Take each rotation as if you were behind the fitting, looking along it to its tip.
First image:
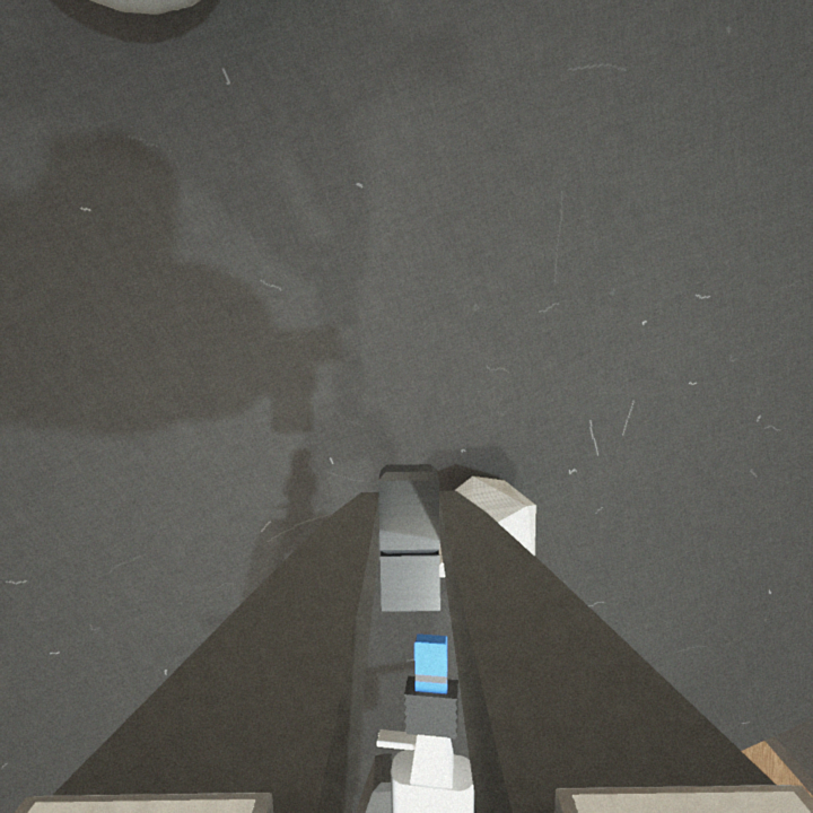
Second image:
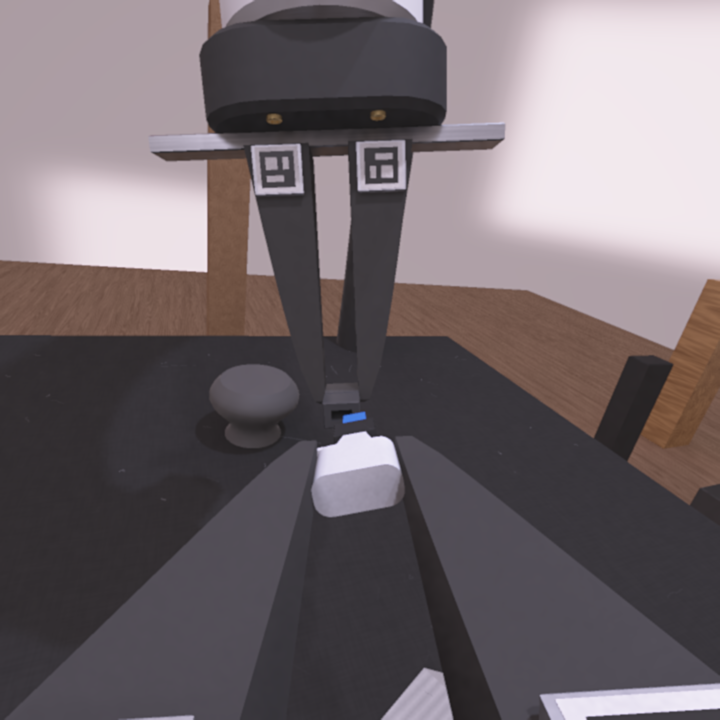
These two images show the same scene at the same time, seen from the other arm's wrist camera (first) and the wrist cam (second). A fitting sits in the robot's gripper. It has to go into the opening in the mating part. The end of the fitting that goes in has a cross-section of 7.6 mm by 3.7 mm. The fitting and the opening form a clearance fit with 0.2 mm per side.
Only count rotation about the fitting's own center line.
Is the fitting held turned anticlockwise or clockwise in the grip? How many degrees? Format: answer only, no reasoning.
Anticlockwise, 8°

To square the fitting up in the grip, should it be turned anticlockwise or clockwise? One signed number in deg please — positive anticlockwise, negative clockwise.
-8
